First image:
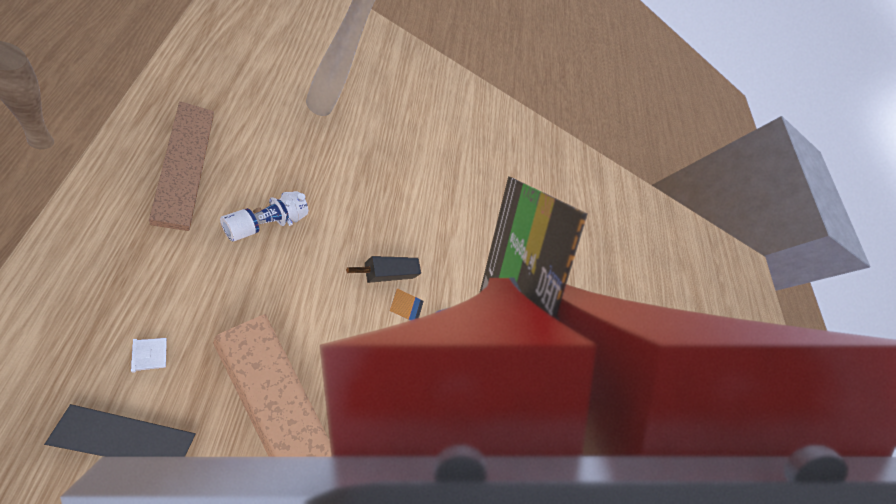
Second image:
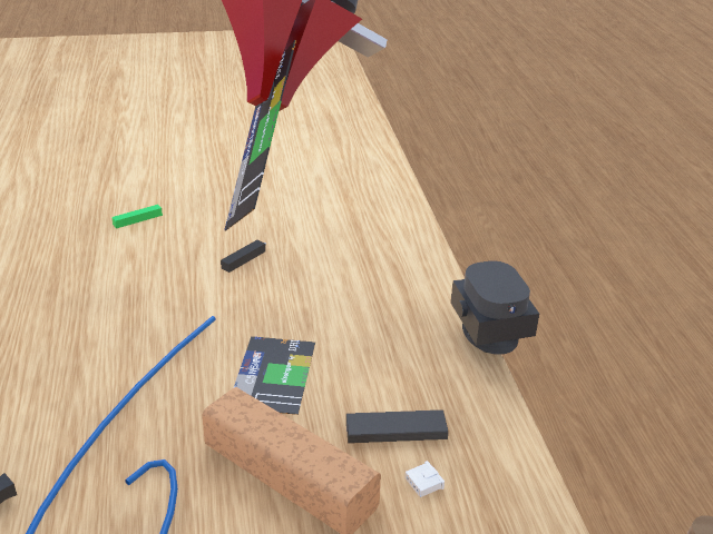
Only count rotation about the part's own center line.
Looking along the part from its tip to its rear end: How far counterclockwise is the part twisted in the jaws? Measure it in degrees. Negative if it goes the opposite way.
12
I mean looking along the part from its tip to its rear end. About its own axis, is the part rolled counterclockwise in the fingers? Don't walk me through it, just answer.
yes
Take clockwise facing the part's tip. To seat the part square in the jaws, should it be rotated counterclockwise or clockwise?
clockwise
